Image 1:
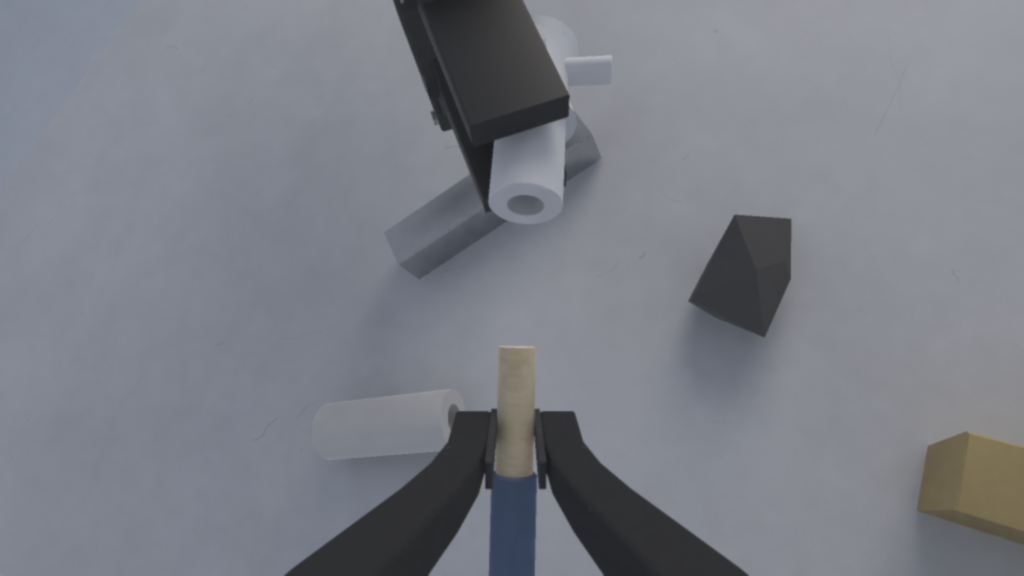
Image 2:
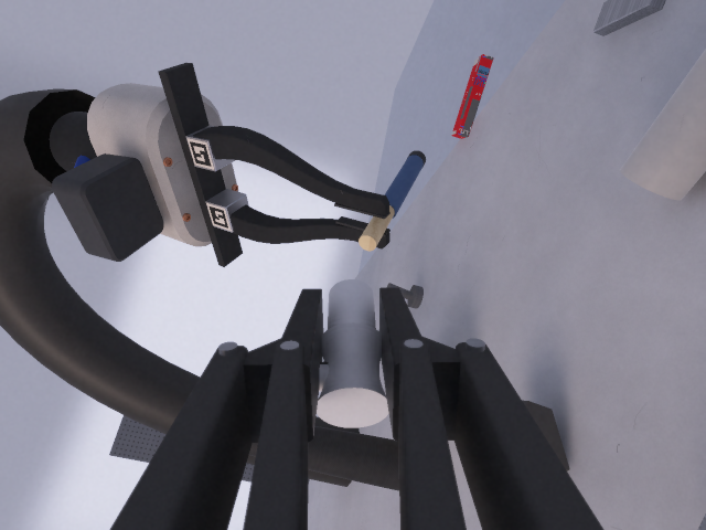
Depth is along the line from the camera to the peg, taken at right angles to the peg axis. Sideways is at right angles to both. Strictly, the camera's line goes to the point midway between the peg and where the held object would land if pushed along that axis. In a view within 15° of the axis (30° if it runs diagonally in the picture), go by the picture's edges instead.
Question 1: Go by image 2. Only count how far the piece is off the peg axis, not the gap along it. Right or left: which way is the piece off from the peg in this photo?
It's off to the right.

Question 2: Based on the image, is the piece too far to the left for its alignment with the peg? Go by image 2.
No

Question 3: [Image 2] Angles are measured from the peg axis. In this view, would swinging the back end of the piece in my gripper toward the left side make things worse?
No
